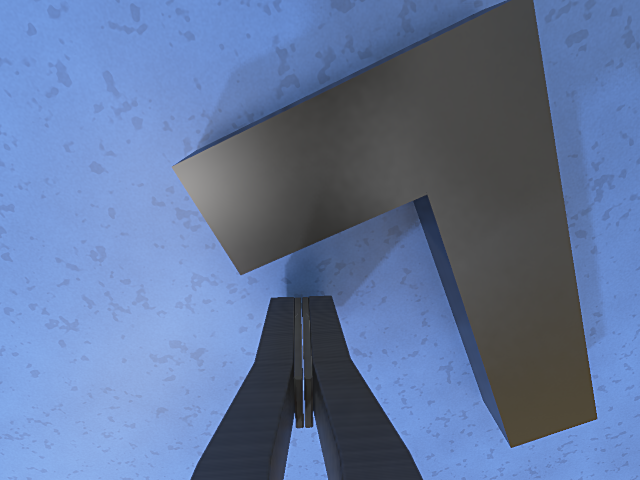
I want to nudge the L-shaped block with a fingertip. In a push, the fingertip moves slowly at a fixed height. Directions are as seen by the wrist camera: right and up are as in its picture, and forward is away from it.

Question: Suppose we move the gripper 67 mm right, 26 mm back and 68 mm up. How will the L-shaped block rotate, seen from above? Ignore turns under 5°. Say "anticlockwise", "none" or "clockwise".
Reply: clockwise

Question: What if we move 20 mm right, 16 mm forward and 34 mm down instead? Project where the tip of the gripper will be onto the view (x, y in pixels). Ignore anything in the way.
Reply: (360, 405)

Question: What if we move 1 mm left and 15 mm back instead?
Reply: (295, 331)

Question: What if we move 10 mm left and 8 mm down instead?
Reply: (267, 345)

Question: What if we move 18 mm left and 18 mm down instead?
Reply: (242, 377)

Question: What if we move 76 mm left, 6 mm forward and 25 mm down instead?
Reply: (67, 393)

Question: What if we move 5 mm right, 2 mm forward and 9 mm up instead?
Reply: (319, 289)

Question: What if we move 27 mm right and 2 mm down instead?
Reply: (388, 325)
